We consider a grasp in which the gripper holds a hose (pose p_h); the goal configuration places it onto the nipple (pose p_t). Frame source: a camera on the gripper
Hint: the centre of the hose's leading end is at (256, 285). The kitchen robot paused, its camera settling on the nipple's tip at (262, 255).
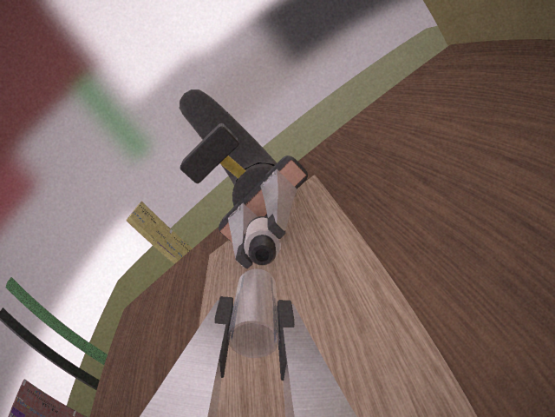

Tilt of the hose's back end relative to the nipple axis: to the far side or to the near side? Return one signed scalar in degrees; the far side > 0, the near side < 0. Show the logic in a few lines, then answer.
If it were straight, the hose would be seen about 32° from end-on
It's seen about 30° from end-on
Its back end leans 32 - 30 = 2° to the near side, so its leading end points to the far side
Answer: -2

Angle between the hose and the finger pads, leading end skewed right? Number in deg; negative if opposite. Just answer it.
1

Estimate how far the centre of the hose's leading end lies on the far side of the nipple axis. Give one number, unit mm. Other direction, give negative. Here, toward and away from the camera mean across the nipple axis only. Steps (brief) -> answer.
Leading end at (256, 285), nipple at (262, 255)
Gap along the axis ≈ 26.5 mm
Pushed straight on, it lands at (257, 263)
Its miss has a component of 8.4 px to the far side
Scale that way ≈ 1.42 px/mm
Offset = 8.4 / 1.42 = 5.9 mm
Answer: 5.9

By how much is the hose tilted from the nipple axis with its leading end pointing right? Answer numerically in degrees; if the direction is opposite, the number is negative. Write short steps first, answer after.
Leading end at (256, 285)
30 mm back along its center line: (254, 318)
If it were straight, that would be at (255, 320)
The difference has a component of 0.7 px left
At about 2.27 px/mm, that's 0.7 / 2.27 = 0.3 mm
Its back end leans asin(0.3 / 30) = 1° that way, so its leading end points right
Answer: 1
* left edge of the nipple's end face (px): (251, 254)
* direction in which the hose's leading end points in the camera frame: [-0.04, -0.23, 0.97]
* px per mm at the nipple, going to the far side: 1.4
